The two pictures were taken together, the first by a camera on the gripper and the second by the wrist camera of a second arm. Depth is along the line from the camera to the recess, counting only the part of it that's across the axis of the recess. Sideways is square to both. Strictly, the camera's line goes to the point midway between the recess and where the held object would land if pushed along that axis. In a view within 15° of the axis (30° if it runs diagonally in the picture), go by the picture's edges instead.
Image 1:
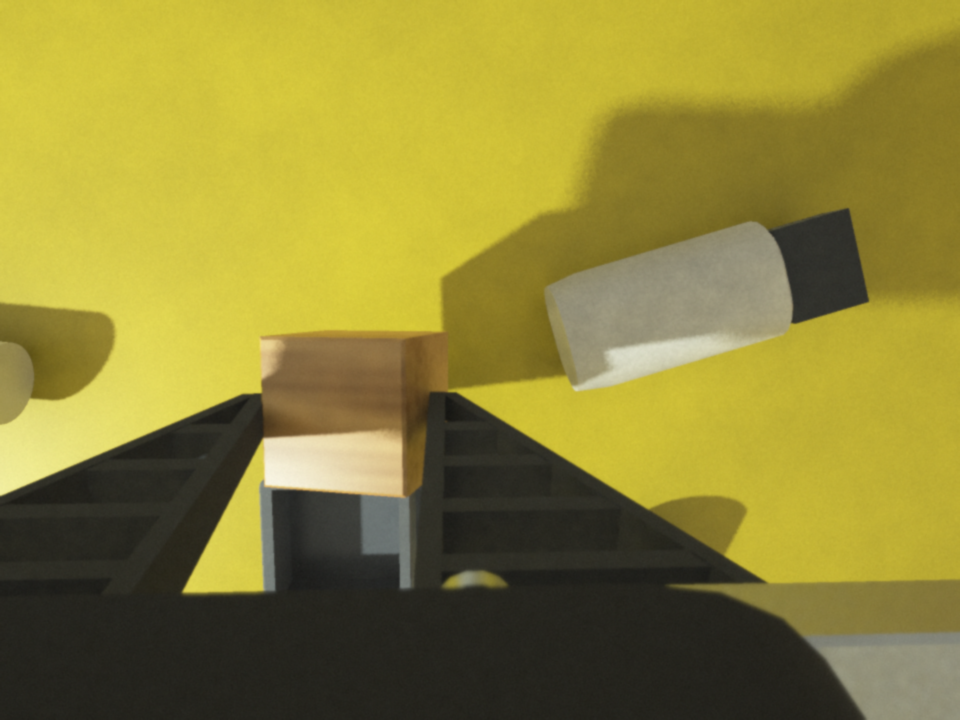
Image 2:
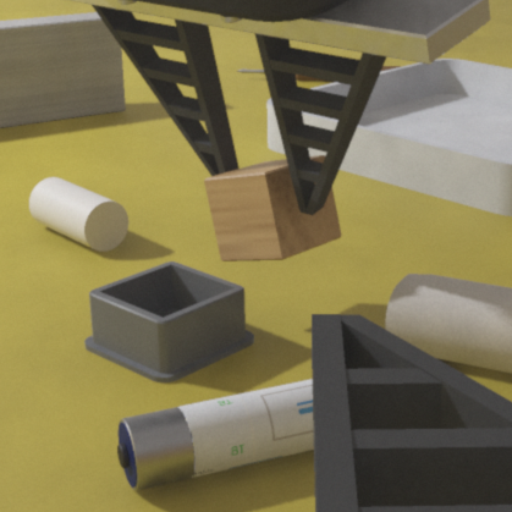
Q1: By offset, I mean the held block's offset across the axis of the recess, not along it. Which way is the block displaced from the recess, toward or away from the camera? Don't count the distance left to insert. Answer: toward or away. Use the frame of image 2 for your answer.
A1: away
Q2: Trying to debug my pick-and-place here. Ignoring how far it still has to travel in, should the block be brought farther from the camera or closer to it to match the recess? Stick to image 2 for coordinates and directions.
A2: Closer
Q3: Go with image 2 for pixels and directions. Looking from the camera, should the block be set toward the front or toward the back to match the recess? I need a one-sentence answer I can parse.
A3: It should be set toward the front.
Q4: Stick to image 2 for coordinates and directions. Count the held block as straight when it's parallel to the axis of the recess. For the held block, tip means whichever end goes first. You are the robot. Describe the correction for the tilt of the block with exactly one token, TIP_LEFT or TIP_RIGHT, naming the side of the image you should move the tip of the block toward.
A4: TIP_LEFT
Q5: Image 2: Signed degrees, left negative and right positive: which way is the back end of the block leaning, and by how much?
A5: -10°
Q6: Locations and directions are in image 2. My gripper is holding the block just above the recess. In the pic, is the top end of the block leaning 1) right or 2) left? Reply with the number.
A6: 2
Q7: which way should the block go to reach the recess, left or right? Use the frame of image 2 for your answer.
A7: left
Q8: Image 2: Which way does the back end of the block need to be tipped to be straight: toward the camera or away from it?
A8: The back end needs to be tipped toward the camera.
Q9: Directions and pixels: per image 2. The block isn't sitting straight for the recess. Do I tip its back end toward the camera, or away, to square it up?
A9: Toward
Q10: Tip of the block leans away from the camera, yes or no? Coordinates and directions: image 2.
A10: No
